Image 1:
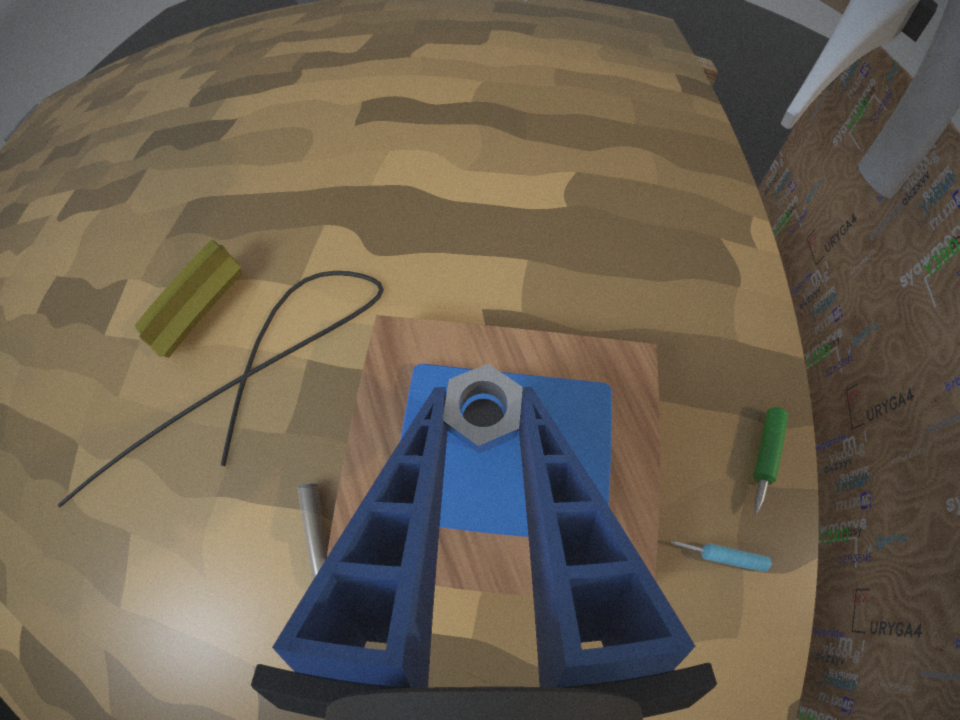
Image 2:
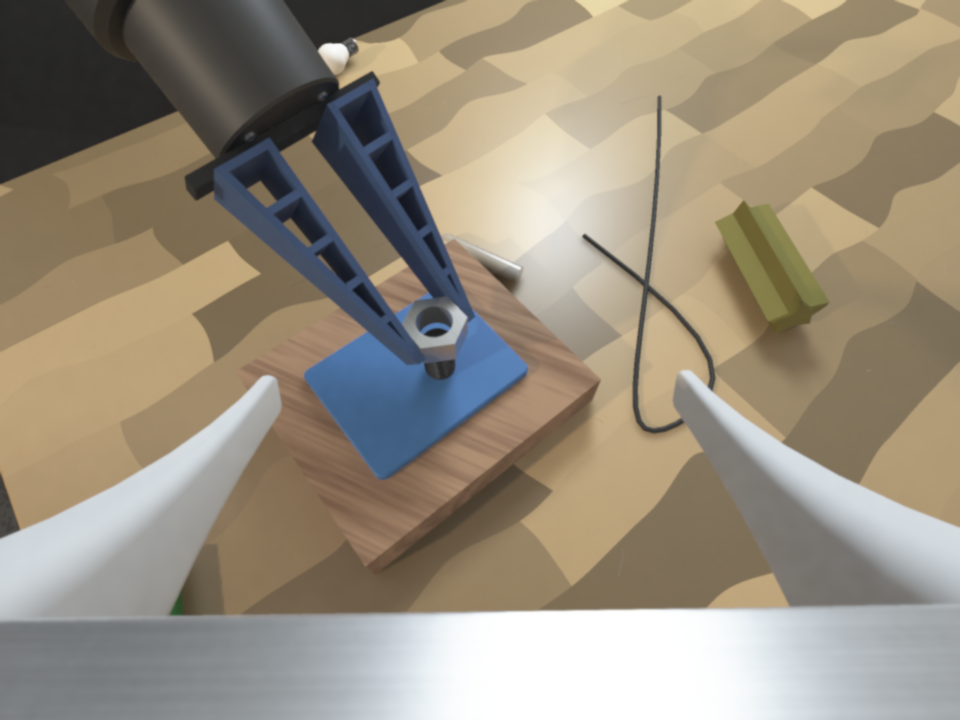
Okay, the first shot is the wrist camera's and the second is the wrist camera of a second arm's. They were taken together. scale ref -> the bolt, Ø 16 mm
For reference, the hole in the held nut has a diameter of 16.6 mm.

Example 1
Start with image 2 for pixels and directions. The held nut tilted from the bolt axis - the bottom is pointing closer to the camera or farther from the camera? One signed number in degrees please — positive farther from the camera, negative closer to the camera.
0
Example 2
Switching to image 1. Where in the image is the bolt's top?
(483, 417)
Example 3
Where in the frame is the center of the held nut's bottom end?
(483, 414)
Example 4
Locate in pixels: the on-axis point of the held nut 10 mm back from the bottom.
(483, 406)
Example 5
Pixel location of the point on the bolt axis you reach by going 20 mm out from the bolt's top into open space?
(483, 400)
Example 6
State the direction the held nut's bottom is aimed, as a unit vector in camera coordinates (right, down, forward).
[0.01, 0.40, 0.91]
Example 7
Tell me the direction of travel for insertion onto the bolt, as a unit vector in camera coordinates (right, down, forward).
[0.00, 0.40, 0.91]
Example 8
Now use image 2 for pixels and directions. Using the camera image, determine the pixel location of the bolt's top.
(436, 341)
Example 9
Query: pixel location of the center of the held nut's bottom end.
(436, 337)
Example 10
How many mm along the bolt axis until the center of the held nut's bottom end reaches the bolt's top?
2.9 mm
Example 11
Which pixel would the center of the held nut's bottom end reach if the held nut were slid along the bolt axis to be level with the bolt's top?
(436, 341)
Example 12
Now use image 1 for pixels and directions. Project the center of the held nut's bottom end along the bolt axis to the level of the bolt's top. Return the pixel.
(483, 417)
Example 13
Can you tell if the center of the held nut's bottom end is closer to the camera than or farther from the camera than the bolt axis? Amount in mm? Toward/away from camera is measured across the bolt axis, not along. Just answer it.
farther, 0.1 mm
